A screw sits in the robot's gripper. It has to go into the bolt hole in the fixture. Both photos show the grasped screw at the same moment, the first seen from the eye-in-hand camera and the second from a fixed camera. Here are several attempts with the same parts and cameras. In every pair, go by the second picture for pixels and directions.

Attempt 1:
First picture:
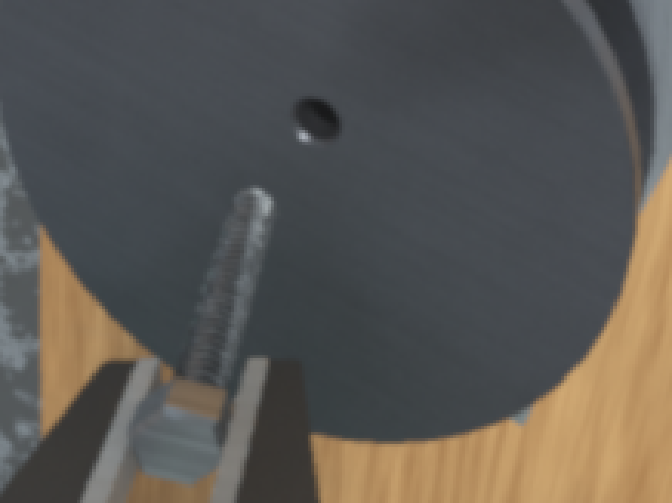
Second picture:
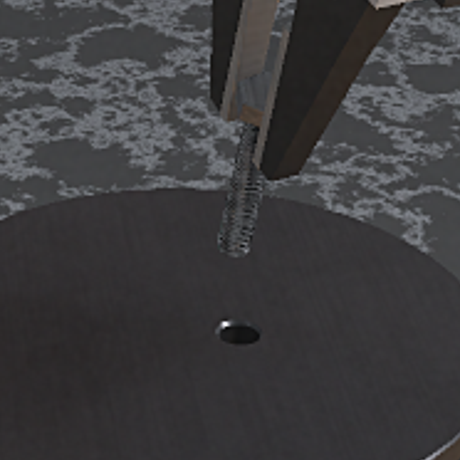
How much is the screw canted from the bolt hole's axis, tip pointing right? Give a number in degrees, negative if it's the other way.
-7
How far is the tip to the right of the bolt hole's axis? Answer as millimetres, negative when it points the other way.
-2
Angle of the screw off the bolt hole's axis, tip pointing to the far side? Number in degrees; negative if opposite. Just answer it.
16
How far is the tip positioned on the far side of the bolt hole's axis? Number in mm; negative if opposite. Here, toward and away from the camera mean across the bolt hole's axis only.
-1
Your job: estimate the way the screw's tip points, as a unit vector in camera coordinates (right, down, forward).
[-0.06, 0.67, 0.74]
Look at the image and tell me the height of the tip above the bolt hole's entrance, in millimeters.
19

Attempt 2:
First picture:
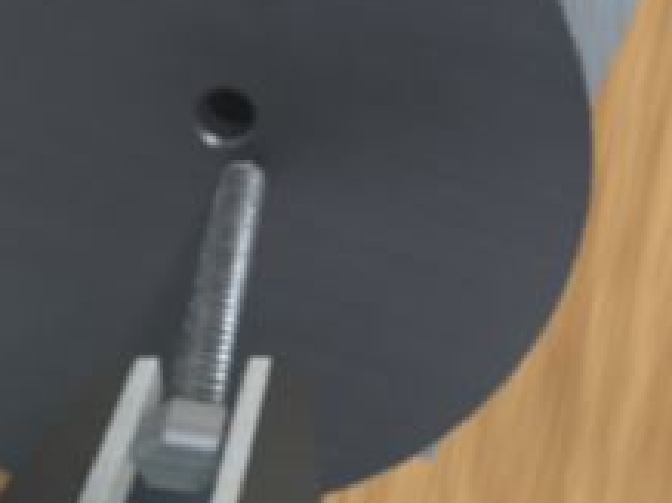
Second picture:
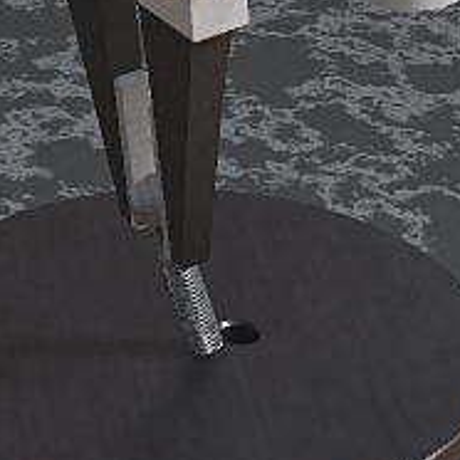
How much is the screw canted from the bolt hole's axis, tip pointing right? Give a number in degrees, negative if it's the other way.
15
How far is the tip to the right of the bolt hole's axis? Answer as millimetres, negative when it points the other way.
-6
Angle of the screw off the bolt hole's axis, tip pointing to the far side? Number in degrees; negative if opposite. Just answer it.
12
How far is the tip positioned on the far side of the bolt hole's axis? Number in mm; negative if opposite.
-6
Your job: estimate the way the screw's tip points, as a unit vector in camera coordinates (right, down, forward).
[0.32, 0.73, 0.61]
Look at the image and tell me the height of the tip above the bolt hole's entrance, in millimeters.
1
